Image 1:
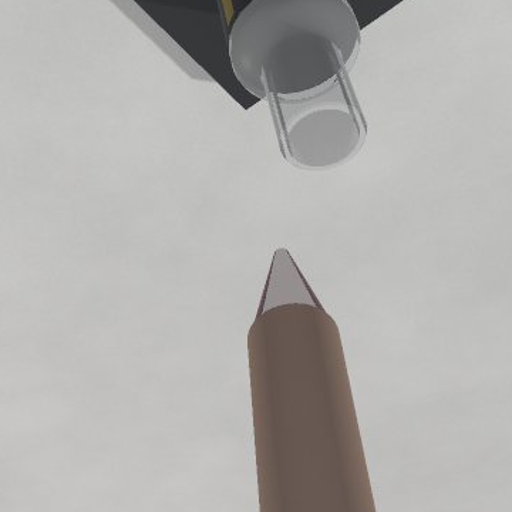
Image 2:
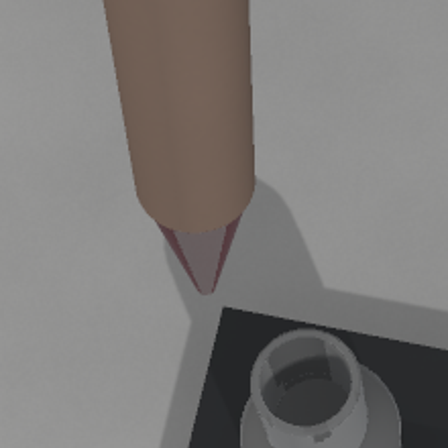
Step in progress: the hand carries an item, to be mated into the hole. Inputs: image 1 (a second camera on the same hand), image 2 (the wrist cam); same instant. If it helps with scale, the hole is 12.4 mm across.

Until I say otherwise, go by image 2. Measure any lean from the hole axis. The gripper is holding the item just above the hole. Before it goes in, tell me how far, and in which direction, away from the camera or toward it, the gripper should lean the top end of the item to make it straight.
9 degrees, toward the camera
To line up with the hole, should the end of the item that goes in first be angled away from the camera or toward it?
away
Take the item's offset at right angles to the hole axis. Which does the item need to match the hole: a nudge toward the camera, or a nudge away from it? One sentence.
It needs a nudge toward the camera.
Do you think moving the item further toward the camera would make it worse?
No
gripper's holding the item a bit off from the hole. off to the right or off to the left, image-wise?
to the left
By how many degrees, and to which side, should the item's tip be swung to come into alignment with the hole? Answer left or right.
9 degrees, right
